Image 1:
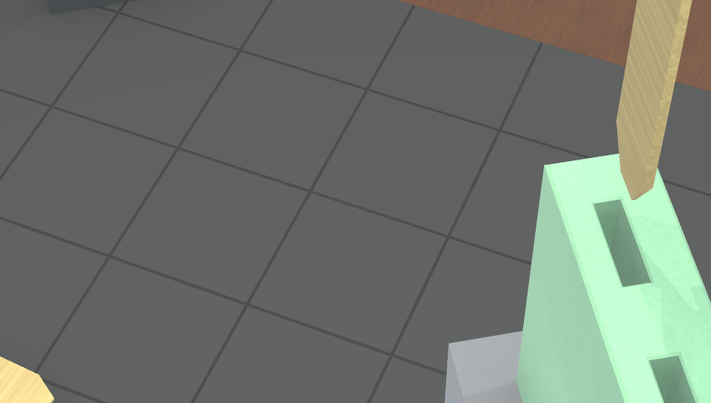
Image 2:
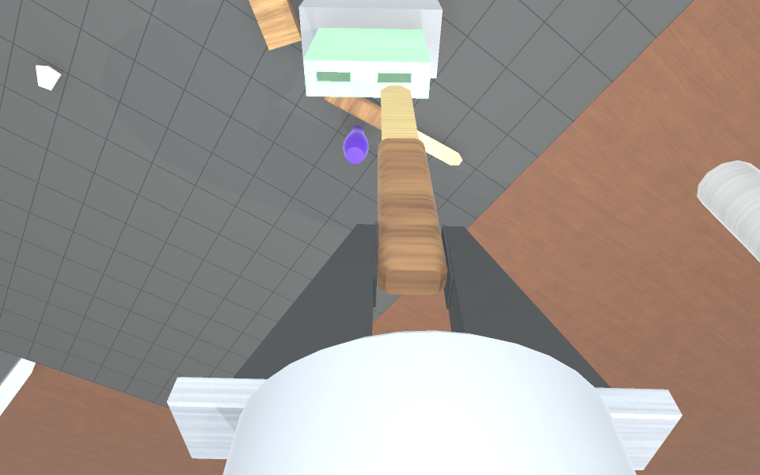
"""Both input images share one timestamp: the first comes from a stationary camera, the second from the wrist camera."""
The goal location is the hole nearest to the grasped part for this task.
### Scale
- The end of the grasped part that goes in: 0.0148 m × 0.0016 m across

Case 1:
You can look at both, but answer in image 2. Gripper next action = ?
It's lined up and straight, so slide it straight in.
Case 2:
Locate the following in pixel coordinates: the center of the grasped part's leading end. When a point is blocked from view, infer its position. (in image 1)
[628, 185]
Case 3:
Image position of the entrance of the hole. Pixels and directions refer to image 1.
[621, 240]
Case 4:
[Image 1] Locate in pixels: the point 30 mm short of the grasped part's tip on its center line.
[652, 58]
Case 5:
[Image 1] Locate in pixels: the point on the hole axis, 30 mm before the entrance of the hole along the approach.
[644, 127]
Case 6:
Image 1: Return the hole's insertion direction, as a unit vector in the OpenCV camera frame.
[0.01, 0.61, 0.79]
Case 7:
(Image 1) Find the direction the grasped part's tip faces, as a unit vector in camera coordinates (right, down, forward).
[0.01, 0.62, 0.78]
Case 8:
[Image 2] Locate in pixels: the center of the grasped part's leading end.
[395, 86]
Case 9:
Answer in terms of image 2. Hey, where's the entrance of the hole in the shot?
[394, 78]
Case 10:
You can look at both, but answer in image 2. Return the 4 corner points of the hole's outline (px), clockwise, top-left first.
[377, 73], [411, 73], [411, 83], [377, 82]
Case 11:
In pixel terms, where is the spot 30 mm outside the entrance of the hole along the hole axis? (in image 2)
[395, 97]
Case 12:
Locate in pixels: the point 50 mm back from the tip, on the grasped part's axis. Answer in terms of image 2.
[398, 125]
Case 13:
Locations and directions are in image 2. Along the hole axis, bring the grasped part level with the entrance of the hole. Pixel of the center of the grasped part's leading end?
[394, 76]
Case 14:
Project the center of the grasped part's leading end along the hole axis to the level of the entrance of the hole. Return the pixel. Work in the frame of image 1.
[617, 241]
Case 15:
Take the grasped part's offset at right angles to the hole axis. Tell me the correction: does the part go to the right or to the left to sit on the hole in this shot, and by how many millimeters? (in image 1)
To the right, 1 millimeter
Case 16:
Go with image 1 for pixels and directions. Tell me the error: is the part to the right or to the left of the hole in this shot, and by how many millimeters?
To the left, 1 millimeter
